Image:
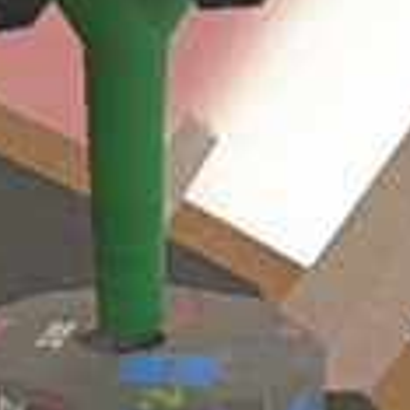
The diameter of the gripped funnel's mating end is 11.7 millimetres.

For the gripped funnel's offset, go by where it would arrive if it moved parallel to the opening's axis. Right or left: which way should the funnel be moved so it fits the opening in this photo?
left
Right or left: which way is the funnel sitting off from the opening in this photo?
right
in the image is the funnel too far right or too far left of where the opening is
too far right
